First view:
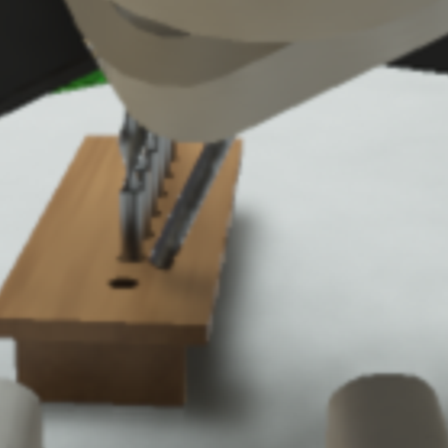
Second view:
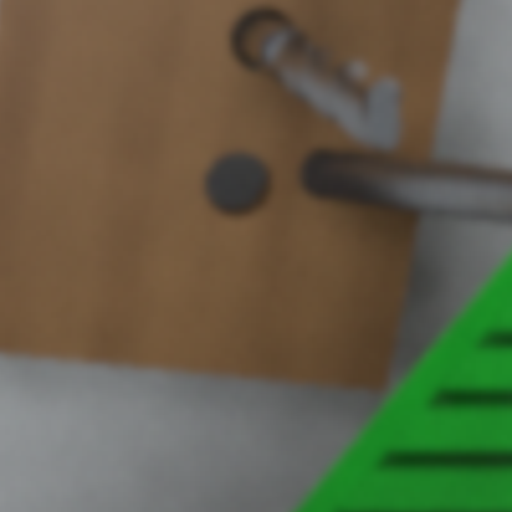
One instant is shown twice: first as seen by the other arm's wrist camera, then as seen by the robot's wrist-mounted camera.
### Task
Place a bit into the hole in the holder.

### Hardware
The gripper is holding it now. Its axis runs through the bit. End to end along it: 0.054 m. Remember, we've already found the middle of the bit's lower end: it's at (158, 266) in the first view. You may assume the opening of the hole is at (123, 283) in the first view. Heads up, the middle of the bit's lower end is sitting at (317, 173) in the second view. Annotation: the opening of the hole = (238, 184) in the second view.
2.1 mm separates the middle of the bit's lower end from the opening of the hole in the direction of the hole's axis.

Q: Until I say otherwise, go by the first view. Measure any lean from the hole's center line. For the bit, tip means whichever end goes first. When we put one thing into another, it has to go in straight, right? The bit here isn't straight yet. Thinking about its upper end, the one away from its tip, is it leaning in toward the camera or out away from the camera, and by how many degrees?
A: Out away from the camera, 6 degrees.
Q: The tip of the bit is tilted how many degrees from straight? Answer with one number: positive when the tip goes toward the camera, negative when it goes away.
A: +6°
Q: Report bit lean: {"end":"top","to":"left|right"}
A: {"end":"top","to":"right"}
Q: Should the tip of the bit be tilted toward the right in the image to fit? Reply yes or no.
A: yes
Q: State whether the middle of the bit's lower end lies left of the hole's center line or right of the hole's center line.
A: Right
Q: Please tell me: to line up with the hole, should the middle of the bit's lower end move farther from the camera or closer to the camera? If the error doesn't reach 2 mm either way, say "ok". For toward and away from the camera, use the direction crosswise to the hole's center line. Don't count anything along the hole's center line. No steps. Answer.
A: ok
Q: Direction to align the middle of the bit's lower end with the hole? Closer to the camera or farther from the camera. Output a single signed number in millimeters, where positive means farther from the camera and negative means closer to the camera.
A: -1.3
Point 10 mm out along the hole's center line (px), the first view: (121, 217)
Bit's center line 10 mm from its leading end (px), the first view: (188, 204)
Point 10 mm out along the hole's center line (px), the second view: (258, 209)
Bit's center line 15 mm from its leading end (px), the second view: (455, 189)
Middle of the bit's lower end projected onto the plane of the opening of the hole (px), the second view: (312, 168)
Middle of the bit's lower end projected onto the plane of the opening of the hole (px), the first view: (158, 279)
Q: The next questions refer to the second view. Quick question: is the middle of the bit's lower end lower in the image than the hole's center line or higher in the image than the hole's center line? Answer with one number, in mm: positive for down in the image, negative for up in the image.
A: -0.8
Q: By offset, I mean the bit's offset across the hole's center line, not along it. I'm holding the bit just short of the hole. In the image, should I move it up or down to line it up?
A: down
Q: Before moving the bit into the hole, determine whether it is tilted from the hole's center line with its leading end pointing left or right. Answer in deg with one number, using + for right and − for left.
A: -27
